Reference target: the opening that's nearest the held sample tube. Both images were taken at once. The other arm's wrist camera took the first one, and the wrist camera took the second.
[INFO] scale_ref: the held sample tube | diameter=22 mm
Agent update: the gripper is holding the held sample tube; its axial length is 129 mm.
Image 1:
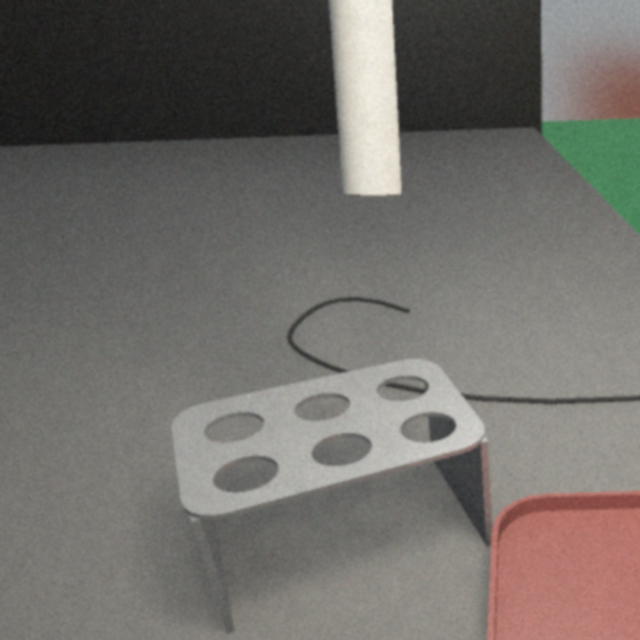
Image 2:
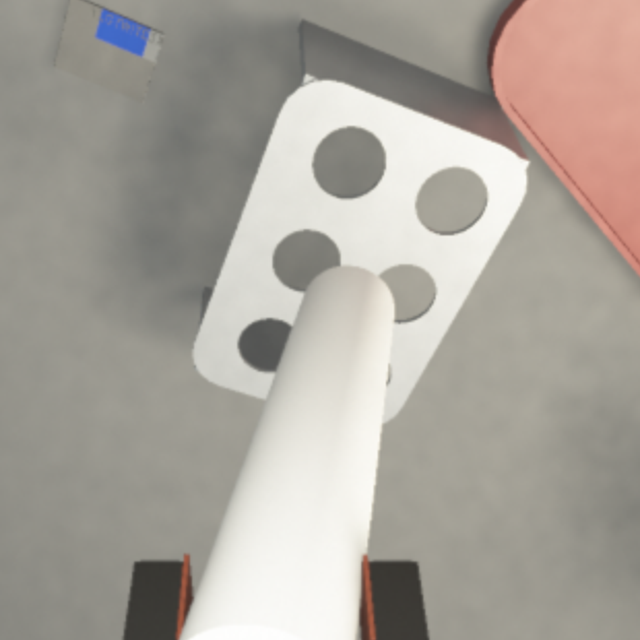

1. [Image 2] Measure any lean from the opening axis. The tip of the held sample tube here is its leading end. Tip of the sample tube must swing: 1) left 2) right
1
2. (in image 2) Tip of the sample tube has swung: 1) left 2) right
2
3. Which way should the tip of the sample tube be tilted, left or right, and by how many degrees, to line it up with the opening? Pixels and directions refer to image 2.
Left, 7 degrees
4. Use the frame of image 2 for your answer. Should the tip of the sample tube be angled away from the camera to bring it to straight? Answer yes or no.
no
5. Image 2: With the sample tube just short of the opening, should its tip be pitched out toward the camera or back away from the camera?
Out toward the camera
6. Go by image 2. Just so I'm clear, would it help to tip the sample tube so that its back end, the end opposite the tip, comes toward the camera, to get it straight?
No
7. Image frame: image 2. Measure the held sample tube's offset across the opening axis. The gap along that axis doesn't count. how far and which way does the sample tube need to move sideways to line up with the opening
5 mm right
